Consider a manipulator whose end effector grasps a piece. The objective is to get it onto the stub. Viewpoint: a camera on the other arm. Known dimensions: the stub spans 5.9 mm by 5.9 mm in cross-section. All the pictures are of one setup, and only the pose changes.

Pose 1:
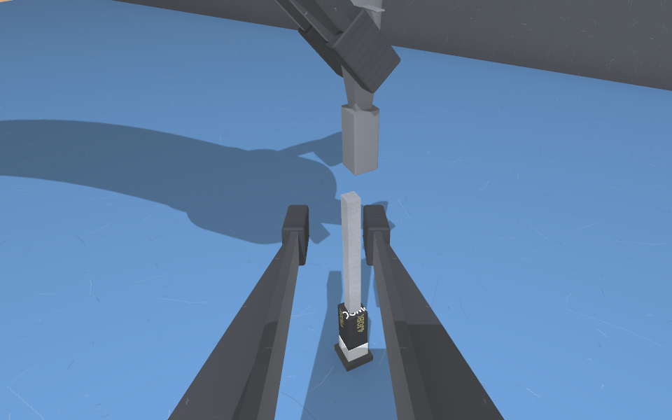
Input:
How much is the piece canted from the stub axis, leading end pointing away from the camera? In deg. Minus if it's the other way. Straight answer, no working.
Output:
0
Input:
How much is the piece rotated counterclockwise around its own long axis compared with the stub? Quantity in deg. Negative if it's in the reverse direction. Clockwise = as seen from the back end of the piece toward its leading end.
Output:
2
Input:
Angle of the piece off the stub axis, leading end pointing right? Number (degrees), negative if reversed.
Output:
0

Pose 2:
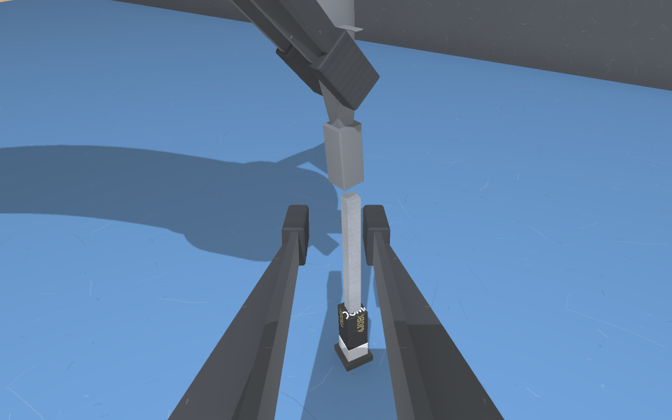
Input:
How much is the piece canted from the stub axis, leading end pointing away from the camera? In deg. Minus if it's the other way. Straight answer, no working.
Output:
0
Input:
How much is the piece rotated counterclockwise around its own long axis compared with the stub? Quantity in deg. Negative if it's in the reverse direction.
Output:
13
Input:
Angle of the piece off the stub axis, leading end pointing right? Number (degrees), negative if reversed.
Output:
3

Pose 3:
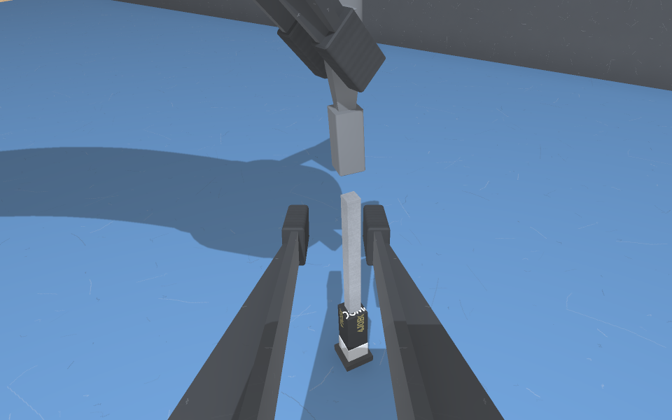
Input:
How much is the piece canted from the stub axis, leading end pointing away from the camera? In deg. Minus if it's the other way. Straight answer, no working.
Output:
-2
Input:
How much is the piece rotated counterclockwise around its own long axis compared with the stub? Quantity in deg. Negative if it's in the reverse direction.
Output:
-7
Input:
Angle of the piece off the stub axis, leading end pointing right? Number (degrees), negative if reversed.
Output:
2
